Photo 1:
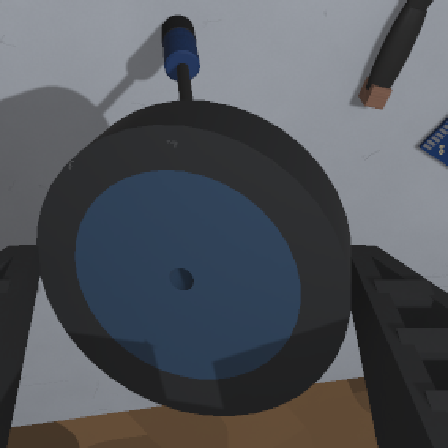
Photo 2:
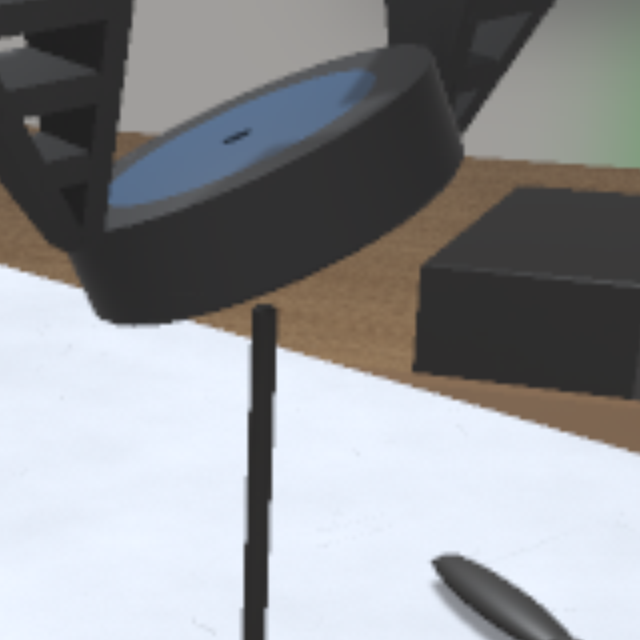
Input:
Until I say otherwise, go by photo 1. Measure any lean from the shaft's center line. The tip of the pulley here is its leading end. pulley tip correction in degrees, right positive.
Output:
-18
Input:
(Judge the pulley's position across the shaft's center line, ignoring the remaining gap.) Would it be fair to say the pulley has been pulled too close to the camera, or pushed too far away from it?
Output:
pushed
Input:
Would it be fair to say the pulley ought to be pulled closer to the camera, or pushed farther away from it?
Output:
pulled
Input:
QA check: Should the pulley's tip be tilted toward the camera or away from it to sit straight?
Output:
The tip should be tilted 15° toward the camera.
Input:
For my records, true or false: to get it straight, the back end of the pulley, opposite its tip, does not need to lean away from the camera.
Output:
False
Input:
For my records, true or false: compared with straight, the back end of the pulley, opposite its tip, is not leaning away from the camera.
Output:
True
